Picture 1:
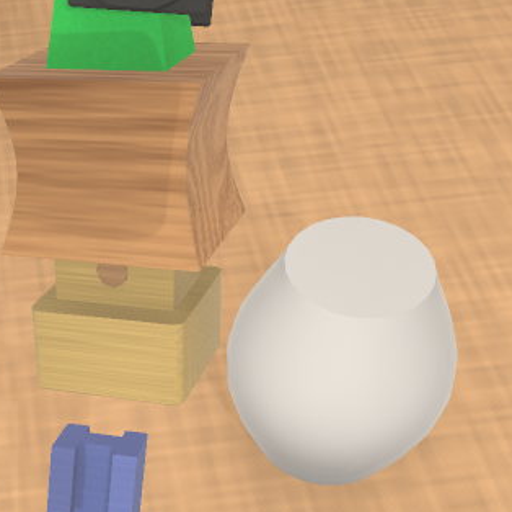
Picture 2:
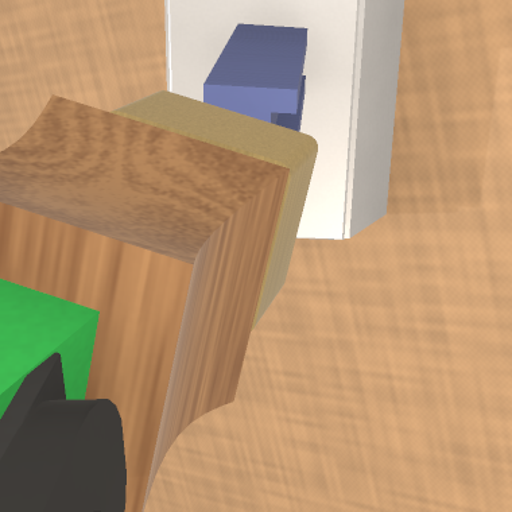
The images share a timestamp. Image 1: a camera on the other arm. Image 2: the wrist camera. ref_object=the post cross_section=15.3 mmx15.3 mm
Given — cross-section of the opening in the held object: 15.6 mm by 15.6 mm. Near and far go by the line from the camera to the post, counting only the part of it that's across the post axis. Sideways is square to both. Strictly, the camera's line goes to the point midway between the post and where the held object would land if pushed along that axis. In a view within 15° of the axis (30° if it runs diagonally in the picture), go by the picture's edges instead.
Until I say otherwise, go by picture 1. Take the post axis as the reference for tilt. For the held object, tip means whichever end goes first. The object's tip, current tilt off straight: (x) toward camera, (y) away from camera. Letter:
y
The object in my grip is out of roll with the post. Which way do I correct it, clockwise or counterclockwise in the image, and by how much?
Counterclockwise, by 10°.
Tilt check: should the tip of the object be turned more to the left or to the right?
left
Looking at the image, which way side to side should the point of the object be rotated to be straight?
Left
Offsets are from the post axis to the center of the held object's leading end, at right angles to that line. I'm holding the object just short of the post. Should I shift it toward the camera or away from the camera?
I should shift it away from the camera.
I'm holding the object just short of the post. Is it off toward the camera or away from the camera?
It's off toward the camera.
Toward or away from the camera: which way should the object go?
Away from the camera
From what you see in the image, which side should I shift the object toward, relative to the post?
The left
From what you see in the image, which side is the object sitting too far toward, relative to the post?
The right
